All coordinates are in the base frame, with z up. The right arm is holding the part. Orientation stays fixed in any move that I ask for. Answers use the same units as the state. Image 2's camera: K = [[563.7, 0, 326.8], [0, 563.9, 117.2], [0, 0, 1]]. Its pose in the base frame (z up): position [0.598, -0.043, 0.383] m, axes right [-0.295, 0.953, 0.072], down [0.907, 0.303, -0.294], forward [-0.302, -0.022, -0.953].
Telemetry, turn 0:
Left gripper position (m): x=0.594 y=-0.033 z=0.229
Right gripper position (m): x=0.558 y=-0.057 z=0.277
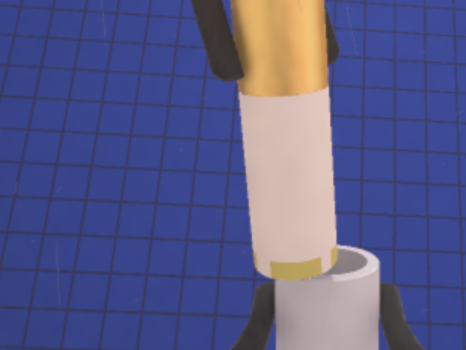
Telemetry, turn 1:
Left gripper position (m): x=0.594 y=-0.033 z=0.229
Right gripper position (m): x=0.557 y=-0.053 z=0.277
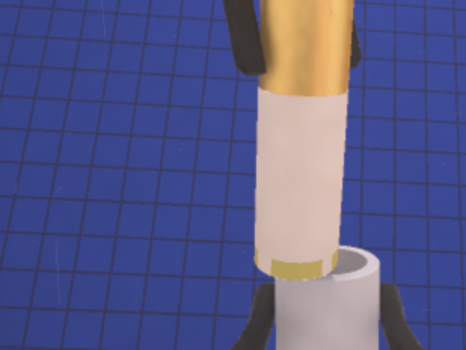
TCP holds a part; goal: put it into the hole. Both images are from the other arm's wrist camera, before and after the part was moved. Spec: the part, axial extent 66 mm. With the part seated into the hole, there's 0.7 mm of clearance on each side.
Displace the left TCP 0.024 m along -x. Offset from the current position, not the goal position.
x=-0.024 y=0.000 z=0.000
